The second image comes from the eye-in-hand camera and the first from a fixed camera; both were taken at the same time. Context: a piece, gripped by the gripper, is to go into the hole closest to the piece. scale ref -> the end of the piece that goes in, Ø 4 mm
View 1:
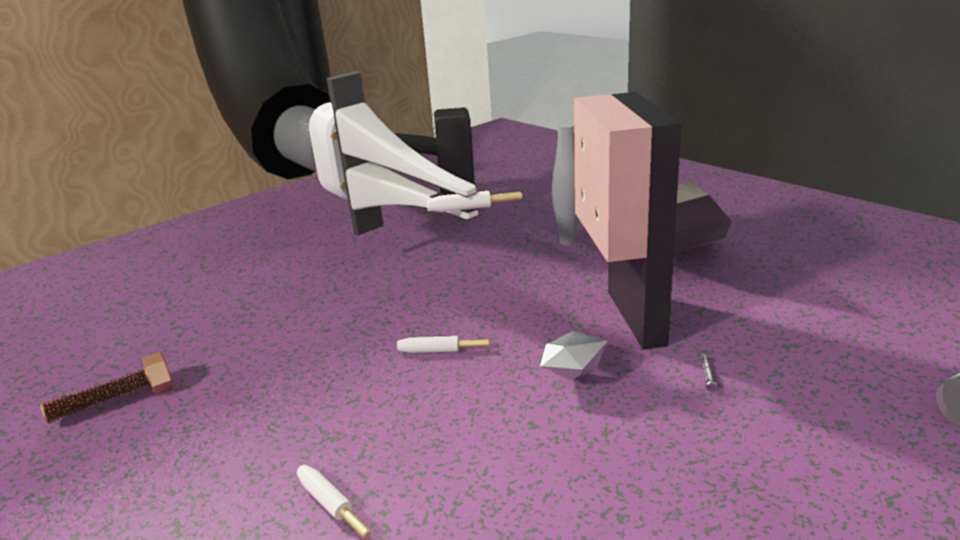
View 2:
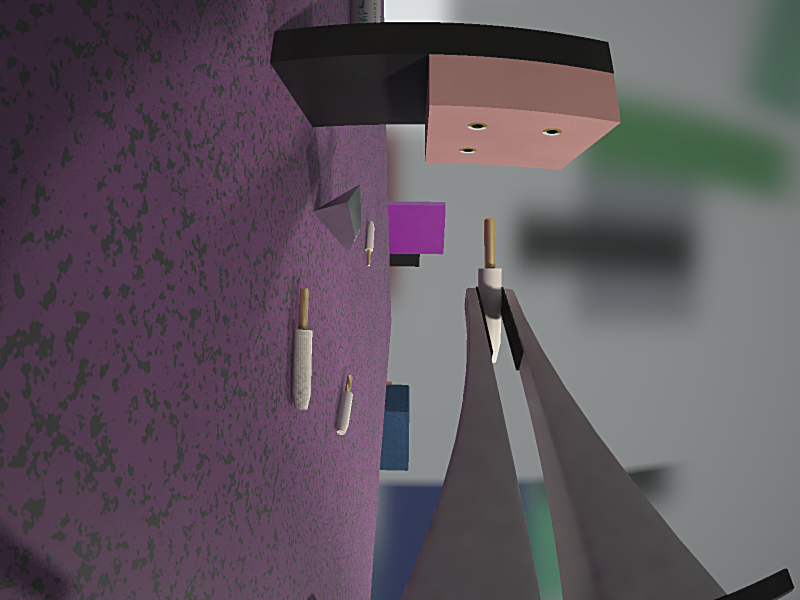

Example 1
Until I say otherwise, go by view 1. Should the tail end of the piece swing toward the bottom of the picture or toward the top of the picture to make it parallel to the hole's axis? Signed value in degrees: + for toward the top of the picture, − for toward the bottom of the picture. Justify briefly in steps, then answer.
Tip at (521, 195)
50 mm back along its center line: (430, 205)
If it were straight, that would be at (430, 205)
The difference has a component of 0.4 px toward the top of the picture
At about 1.86 px/mm, that's 0.4 / 1.86 = 0.2 mm
Its tail end leans asin(0.2 / 50) = 0° that way
Answer: 0
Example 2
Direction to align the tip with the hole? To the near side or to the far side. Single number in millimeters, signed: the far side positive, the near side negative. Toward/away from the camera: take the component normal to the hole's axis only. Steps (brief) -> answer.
View 1: tip at (521, 195), hole at (582, 194)
View 2: tip at (489, 218), hole at (477, 126)
Let g be the gap along the axis, d the offset away from view 1's camera, and s the offset downward in view 1
s ≈ -3.0 mm
In view 1 it looks 33.0 mm out along the axis: 0.97 g + 0.23 d = 33.0
In view 2 it looks 33.0 mm out along the axis: 0.93 g - 0.37 d + 0.08 s = 33.0
Solving: g = 34.7 mm, d = -2.7 mm
Answer: 2.7
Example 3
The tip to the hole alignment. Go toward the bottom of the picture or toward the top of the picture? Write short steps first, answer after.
Tip at (521, 195), hole at (582, 194)
Gap along the axis ≈ 34.7 mm
Pushed straight in, it lands at (583, 188)
Its miss has a component of 5.5 px toward the top of the picture
Scale that way ≈ 1.82 px/mm
Offset = 5.5 / 1.82 = 3.0 mm
Answer: down
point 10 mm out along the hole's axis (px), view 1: (565, 196)
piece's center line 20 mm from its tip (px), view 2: (489, 274)
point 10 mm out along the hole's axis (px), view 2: (478, 151)
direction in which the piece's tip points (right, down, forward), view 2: [0.00, -1.00, -0.07]
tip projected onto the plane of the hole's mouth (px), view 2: (487, 128)
